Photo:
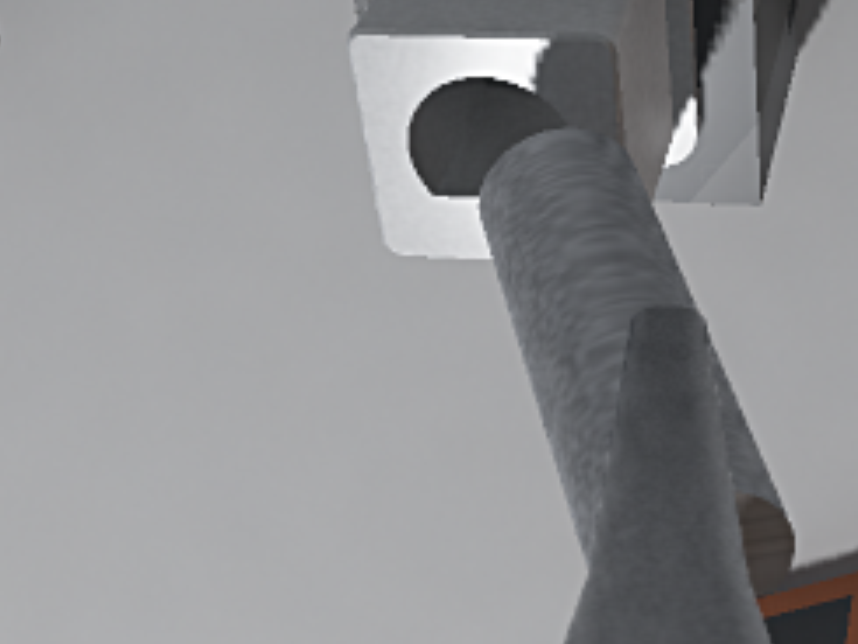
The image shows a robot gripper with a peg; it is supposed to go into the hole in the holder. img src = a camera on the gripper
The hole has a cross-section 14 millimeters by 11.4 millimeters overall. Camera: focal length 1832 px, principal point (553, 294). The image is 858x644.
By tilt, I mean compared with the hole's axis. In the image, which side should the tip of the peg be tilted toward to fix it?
Right
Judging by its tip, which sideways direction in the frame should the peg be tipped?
Right
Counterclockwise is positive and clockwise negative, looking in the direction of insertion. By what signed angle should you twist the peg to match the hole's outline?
+5°
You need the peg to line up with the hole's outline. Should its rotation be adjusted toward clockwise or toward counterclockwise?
It should be adjusted toward counterclockwise.
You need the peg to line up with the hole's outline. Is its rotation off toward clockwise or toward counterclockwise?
It's off toward clockwise.
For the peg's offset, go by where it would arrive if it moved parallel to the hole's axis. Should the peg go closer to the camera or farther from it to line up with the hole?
Farther
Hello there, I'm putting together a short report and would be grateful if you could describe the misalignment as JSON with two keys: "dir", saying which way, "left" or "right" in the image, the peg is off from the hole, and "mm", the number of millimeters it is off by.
{"dir": "right", "mm": 6.1}
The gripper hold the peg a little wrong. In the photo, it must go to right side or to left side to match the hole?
Left side
